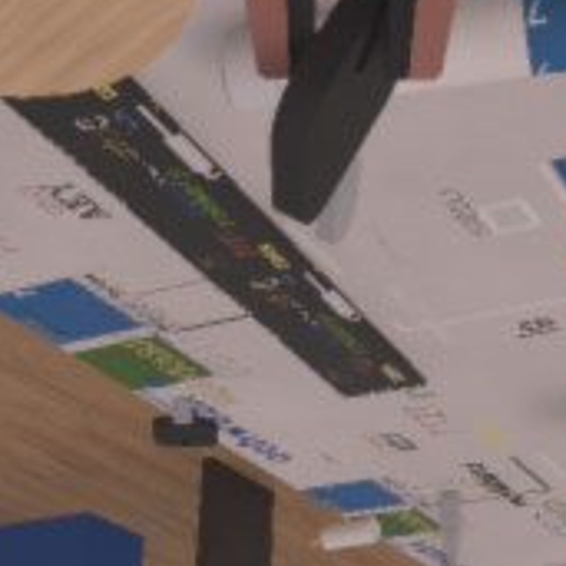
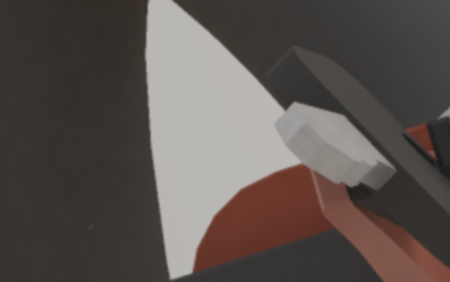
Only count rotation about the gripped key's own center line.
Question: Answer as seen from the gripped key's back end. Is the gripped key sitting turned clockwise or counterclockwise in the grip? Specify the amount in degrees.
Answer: 27° clockwise

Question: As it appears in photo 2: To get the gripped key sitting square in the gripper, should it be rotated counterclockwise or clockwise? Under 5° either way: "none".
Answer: clockwise

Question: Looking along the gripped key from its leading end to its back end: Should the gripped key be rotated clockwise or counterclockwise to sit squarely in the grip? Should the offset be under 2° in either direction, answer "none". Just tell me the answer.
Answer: clockwise

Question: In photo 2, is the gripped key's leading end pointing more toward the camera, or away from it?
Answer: toward

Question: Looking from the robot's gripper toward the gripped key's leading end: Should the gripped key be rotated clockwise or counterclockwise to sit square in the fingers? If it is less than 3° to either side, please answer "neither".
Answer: counterclockwise
